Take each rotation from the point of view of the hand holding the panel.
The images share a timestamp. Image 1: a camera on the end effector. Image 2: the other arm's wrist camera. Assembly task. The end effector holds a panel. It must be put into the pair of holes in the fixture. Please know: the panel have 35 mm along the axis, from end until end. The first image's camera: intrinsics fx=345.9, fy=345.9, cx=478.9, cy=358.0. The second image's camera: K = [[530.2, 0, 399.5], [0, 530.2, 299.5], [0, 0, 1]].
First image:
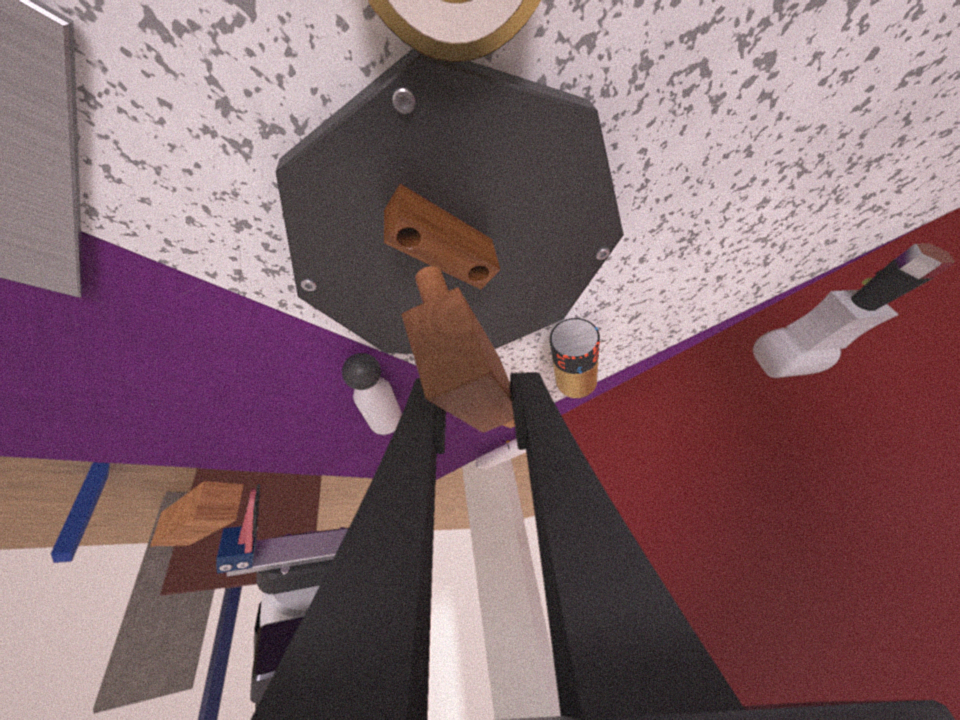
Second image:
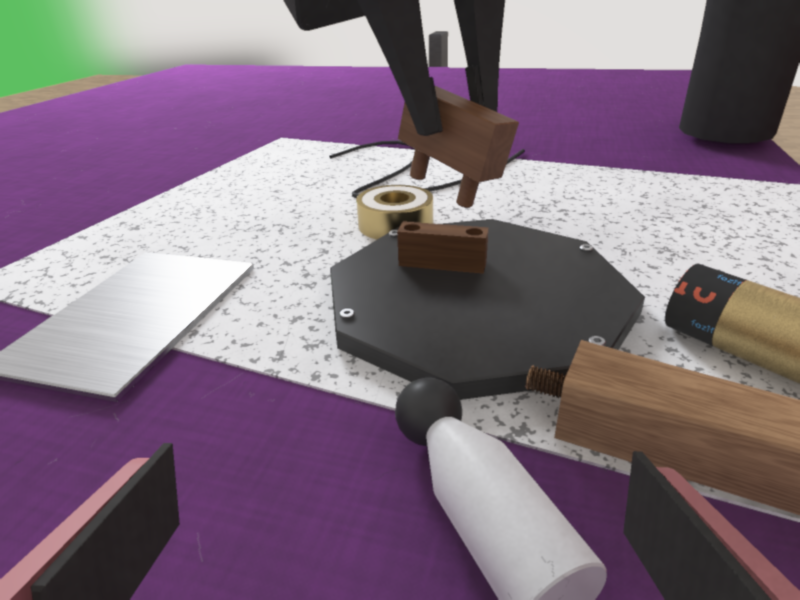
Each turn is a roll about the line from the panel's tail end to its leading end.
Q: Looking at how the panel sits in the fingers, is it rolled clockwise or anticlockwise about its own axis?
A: Anticlockwise
